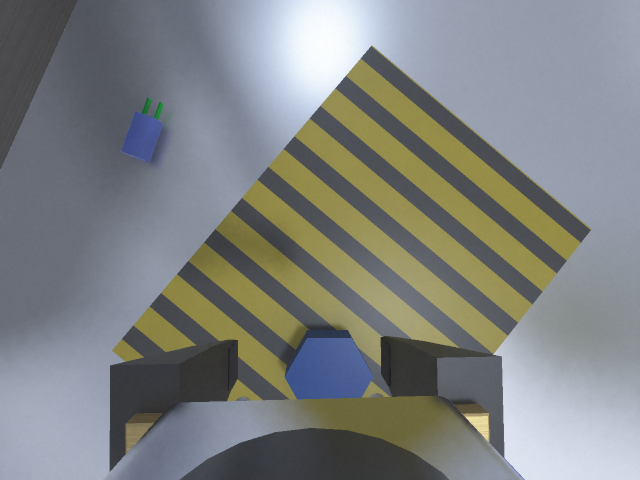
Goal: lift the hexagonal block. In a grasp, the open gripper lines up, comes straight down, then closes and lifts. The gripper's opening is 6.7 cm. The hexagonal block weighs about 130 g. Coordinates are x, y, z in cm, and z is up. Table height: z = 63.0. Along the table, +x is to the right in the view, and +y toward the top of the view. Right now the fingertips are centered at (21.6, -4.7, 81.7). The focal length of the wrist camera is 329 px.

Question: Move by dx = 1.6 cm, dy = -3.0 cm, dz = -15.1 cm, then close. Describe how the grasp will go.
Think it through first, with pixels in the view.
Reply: Open fingertips: (290, 337) and (362, 335)
Their height above the table: 3.6 cm
Way in: clear.
Between the pads: nothing. They close 0.5 cm short of it.
Answer: The fingers miss it, and close on air.
